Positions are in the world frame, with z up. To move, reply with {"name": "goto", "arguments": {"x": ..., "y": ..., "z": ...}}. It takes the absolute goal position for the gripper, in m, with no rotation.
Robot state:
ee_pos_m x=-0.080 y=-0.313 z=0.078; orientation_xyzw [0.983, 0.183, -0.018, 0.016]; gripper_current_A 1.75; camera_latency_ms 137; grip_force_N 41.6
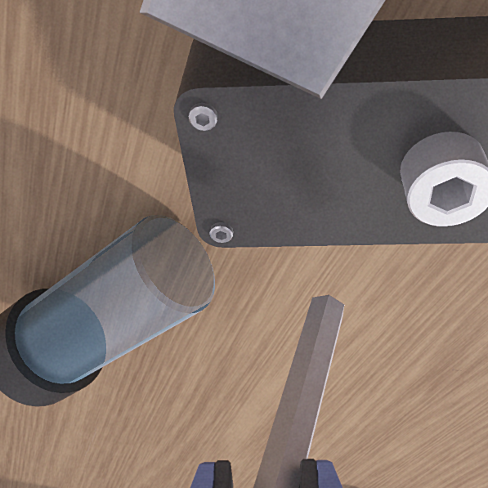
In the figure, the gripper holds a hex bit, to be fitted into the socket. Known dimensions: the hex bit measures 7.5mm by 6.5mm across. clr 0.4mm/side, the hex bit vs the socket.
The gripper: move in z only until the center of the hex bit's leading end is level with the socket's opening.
{"name": "goto", "arguments": {"x": -0.080, "y": -0.313, "z": 0.068}}
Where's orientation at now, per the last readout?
[0.983, 0.183, -0.018, 0.016]
